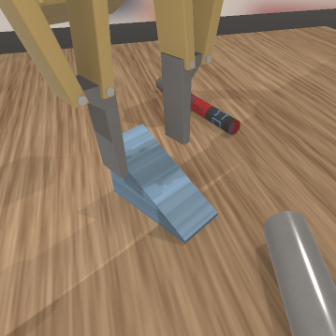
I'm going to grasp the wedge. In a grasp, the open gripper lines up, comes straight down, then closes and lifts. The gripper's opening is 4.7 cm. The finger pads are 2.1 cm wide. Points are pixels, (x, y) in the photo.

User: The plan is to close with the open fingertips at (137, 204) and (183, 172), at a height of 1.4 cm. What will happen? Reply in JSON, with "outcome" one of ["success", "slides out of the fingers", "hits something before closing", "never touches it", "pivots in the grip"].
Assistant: {"outcome": "success"}
